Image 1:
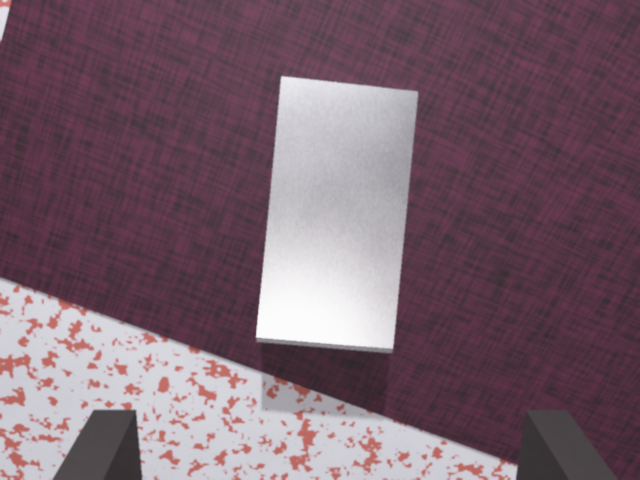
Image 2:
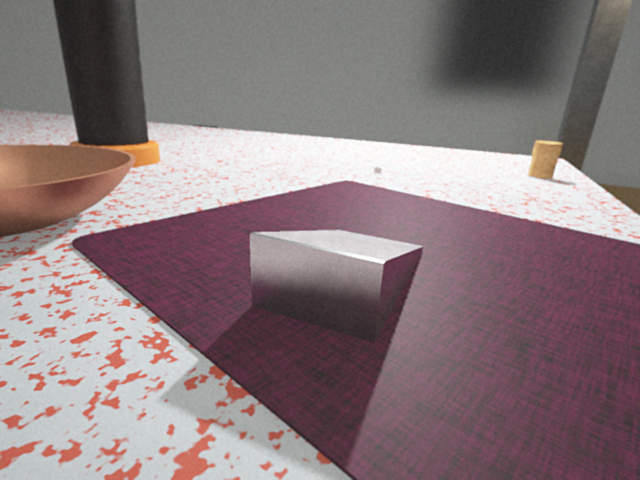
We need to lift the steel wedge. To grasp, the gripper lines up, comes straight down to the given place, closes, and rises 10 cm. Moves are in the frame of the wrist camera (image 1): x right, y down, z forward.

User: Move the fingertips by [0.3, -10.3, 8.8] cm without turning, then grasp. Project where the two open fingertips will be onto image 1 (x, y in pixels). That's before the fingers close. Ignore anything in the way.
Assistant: [229, 43] and [437, 47]

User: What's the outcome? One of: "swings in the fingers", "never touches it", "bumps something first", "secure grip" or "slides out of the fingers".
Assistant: never touches it
